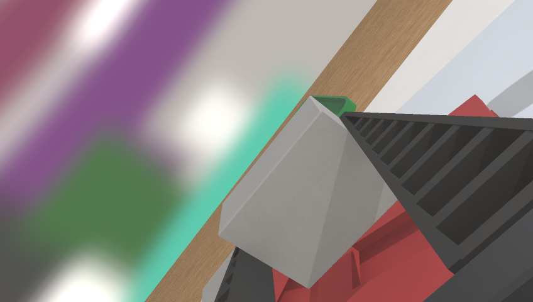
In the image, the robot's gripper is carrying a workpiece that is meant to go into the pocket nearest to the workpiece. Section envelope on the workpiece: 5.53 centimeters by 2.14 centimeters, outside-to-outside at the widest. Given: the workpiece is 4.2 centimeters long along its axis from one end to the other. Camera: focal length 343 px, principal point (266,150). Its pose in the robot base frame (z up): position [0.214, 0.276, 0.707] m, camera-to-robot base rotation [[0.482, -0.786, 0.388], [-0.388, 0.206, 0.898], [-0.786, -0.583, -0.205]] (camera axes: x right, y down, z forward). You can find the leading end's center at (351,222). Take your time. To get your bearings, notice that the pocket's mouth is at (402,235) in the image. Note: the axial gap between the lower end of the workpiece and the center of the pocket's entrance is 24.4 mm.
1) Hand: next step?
Swing the workpiece's rear end 3 degrees away from the viewer, pivoting on its leading end. Turn it 17 degrees clockwise, as seen from its rear end. Shift the workpiece 8.1 mm toward the top of the picture and 4.1 mm away from the viewer. Then push it straight in.
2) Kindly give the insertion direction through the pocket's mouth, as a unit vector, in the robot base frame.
[0.00, 0.00, -1.00]
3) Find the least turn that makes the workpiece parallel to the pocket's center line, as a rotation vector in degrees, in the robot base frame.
[-2, 3, 0]
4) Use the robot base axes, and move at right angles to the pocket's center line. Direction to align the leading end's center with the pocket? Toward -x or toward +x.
+x
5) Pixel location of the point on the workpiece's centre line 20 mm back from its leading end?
(311,195)
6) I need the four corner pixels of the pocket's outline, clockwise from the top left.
(351,245), (457,177), (477,221), (352,289)
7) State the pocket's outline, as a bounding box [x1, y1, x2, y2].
[351, 177, 477, 289]
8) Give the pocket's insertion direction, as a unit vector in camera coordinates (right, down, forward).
[0.79, 0.58, 0.21]
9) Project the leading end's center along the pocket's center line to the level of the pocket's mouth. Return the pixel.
(396,255)
